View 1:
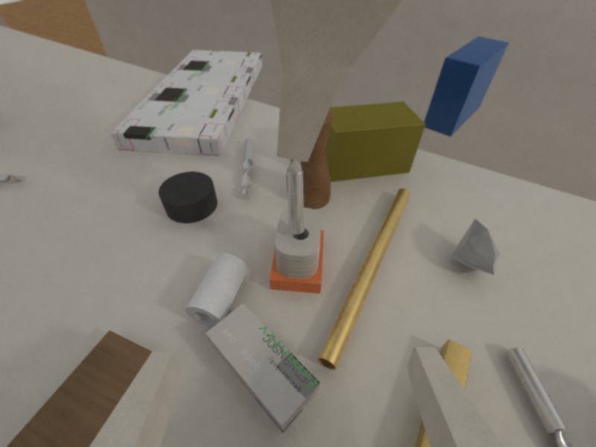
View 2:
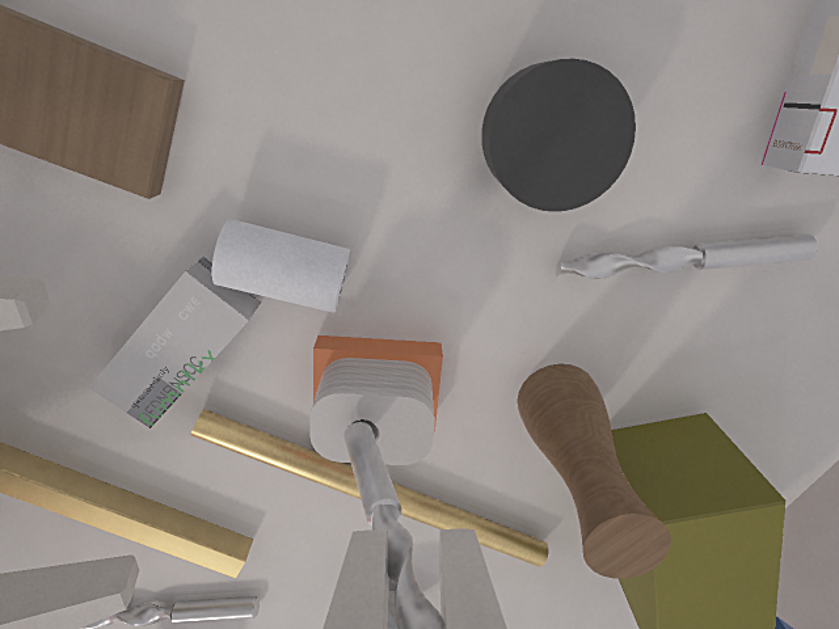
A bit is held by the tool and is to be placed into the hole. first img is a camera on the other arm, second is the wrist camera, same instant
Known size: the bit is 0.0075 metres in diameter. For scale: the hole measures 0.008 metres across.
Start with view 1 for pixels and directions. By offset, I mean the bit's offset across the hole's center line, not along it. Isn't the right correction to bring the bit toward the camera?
No
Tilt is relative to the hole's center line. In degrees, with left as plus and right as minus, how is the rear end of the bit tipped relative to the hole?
+2.6°
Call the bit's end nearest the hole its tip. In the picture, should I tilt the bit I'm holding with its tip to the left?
Yes
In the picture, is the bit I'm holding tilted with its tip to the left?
No
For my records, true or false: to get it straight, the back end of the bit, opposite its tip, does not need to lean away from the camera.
True
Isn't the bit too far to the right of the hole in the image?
No
